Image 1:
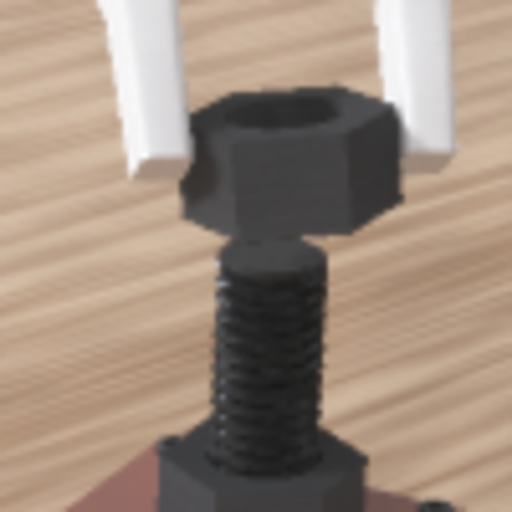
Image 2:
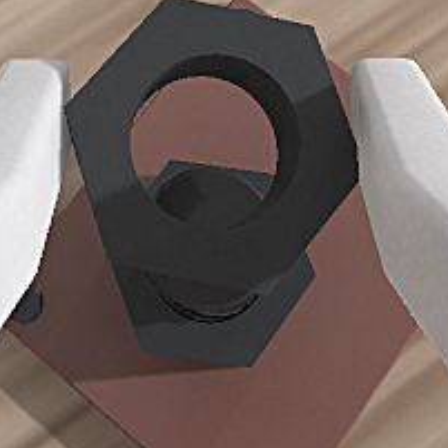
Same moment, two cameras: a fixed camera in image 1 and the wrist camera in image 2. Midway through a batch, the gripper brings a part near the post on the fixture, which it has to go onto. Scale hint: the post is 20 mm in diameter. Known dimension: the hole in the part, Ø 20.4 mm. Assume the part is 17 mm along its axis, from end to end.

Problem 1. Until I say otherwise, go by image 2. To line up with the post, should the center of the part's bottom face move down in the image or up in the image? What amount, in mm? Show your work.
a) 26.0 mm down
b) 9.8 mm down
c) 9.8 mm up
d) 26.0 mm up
Bottom at [202, 152], post at [209, 237]
Gap along the axis ≈ 11.1 mm
Pushed straight on, it lands at [202, 166]
Its miss has a component of 71.0 px up in the image
Scale that way ≈ 7.26 px/mm
Offset = 71.0 / 7.26 = 9.8 mm
So: b

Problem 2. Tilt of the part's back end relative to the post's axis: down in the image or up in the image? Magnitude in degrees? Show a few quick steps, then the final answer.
Bottom at [202, 152]
10 mm back along its center line: [209, 145]
If it were straight, that would be at [201, 138]
The difference has a component of 6.4 px down in the image
At about 8.05 px/mm, that's 6.4 / 8.05 = 0.8 mm
Its back end leans asin(0.8 / 10) = 5° that way, so its bottom points up in the image
So: Down, 5°

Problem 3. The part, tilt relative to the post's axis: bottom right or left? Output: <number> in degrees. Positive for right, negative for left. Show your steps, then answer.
Bottom at [202, 152]
10 mm back along its center line: [209, 145]
If it were straight, that would be at [201, 138]
The difference has a component of 8.5 px right
At about 7.98 px/mm, that's 8.5 / 7.98 = 1.1 mm
Its back end leans asin(1.1 / 10) = 6° that way, so its bottom points left
So: -6

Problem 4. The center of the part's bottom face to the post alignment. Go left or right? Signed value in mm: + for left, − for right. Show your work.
Bottom at [202, 152], post at [209, 237]
Gap along the axis ≈ 11.1 mm
Pushed straight on, it lands at [202, 166]
Its miss has a component of 6.5 px left
Scale that way ≈ 7.05 px/mm
Offset = 6.5 / 7.05 = 0.9 mm
So: -0.9
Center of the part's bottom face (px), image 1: [293, 211]
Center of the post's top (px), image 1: [273, 253]
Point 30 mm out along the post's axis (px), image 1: [280, 85]
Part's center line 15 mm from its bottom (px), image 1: [286, 124]
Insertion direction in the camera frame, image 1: [-0.06, 0.92, 0.39]
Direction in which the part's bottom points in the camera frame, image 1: [0.06, 0.94, 0.34]
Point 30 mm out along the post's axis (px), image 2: [208, 210]
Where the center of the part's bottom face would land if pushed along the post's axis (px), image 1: [290, 273]
